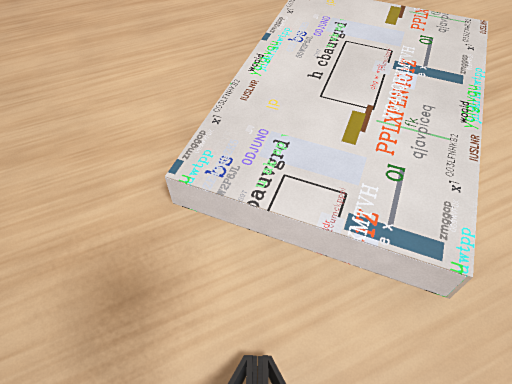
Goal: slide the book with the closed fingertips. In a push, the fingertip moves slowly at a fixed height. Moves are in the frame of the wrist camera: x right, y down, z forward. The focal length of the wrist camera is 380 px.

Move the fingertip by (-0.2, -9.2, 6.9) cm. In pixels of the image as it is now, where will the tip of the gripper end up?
(253, 154)

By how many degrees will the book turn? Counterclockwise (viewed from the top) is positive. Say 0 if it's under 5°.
-13

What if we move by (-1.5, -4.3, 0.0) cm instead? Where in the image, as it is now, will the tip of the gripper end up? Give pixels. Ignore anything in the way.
(221, 258)
